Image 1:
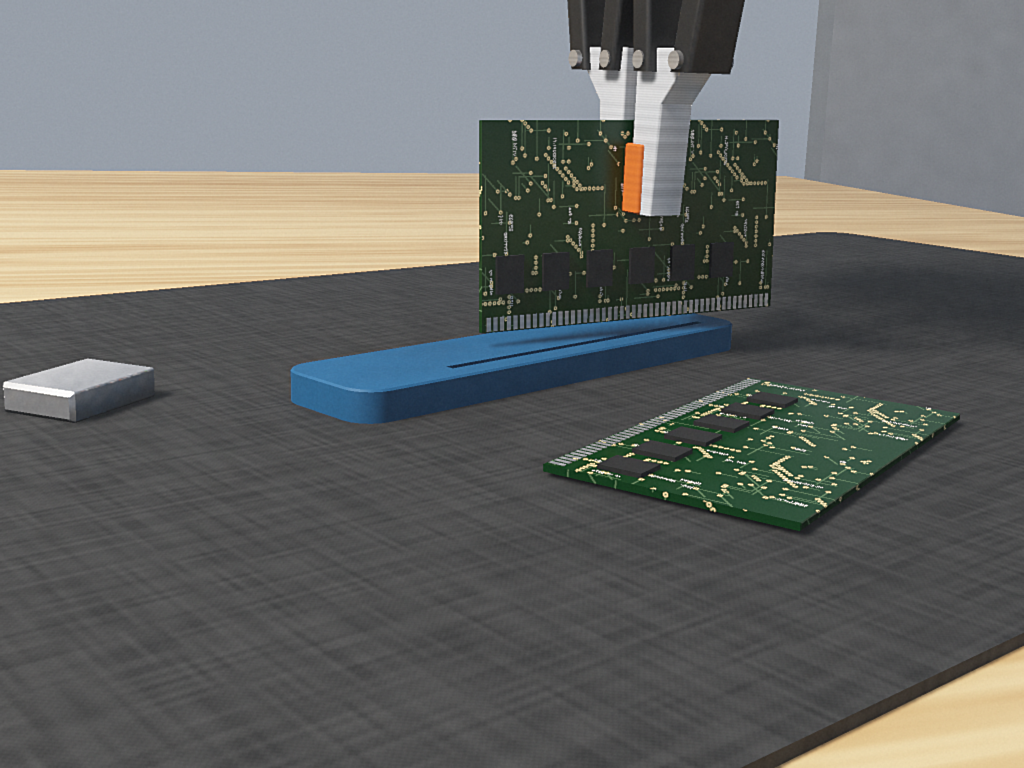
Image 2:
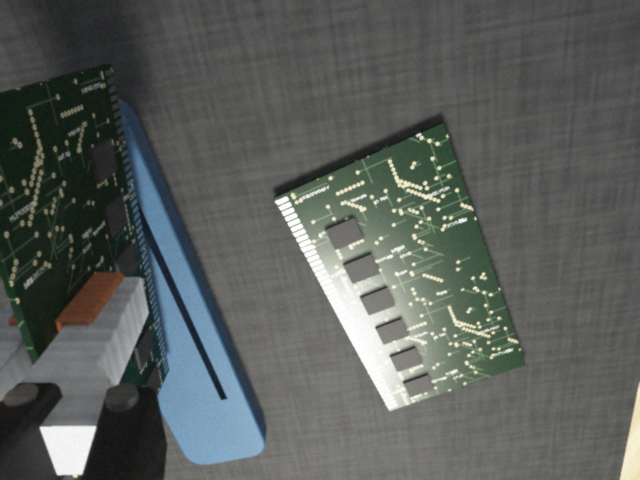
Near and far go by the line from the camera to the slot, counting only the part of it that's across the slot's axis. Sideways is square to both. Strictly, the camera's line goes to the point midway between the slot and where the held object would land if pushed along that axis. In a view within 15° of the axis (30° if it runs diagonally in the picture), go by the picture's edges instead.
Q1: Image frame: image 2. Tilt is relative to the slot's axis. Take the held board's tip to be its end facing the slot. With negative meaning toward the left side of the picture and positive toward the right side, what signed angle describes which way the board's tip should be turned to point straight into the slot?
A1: -2°
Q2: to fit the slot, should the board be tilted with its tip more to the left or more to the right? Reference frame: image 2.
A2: left
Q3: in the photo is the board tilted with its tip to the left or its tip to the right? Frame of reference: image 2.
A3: right
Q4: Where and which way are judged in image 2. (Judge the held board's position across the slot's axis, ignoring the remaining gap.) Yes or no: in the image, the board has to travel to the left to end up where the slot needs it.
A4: No
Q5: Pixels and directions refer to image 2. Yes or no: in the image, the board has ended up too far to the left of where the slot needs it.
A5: Yes
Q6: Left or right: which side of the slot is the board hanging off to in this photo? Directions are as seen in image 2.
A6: left
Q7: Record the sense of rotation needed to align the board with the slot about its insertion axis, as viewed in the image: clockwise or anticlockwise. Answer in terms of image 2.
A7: anticlockwise
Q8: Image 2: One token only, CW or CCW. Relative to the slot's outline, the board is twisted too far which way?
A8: CW
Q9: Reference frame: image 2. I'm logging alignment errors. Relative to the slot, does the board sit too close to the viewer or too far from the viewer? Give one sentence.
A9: It sits too close to the viewer.
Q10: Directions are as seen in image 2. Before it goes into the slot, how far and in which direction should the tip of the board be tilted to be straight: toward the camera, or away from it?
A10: 2° away from the camera
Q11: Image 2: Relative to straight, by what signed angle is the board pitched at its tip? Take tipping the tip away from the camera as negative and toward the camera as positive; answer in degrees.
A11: +2°
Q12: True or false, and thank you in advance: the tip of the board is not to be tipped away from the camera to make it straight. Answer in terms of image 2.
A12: False
